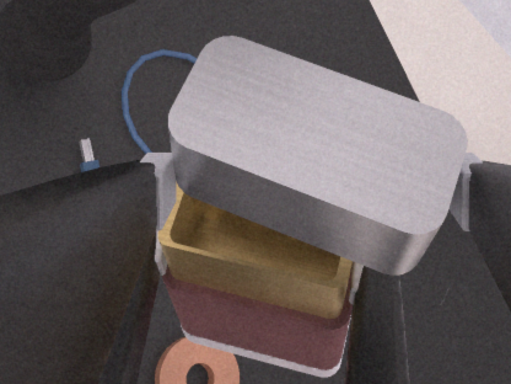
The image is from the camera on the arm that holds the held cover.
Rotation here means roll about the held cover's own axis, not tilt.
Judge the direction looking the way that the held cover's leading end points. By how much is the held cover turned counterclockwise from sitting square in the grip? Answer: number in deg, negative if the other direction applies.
-21.1

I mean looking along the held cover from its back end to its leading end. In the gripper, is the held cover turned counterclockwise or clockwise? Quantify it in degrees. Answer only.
Clockwise, 21.1°
